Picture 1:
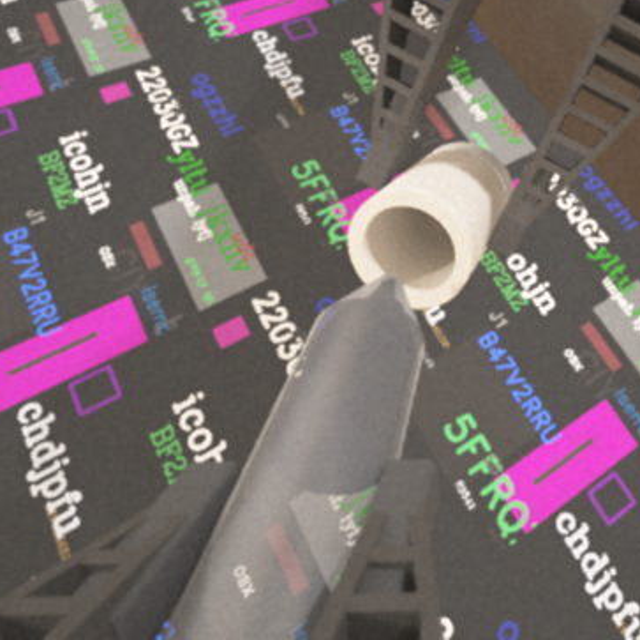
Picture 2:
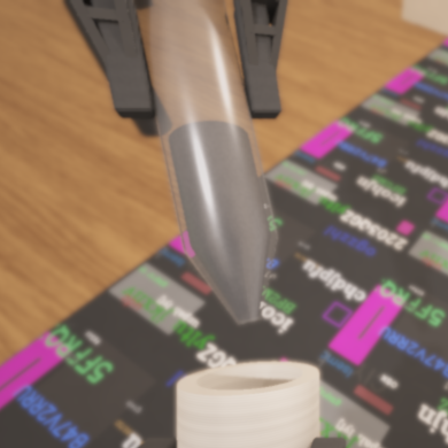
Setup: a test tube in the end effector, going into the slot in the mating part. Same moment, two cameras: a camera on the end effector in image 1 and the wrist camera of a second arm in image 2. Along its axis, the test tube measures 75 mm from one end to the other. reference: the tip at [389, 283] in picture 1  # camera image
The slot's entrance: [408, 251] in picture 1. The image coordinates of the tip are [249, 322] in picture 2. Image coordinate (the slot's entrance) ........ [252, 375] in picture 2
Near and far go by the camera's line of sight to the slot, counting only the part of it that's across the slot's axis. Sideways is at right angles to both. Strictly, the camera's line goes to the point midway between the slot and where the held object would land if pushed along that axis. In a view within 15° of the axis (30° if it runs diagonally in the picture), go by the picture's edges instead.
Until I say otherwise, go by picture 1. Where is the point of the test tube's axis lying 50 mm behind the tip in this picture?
[310, 510]
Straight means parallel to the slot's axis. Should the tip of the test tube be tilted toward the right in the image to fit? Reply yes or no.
yes
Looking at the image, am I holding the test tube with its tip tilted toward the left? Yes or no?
Yes
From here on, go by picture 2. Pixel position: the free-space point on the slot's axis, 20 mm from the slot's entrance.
[251, 281]
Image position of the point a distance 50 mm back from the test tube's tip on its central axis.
[202, 105]
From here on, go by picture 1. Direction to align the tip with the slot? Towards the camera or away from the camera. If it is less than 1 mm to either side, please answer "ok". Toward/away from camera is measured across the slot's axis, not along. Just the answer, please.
Towards
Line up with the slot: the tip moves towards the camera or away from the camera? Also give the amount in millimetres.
Towards, 1.5 mm
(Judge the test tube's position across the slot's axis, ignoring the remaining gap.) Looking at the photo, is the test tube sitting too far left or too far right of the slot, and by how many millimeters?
Too far right, 1.5 mm
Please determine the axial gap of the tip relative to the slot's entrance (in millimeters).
11.2 mm
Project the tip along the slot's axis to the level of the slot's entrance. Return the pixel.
[410, 260]
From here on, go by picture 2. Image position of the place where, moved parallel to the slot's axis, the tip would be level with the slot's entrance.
[250, 373]
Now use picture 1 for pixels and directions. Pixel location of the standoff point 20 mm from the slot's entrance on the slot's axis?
[368, 294]
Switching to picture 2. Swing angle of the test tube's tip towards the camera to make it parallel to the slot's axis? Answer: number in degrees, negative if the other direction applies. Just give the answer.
-8.1
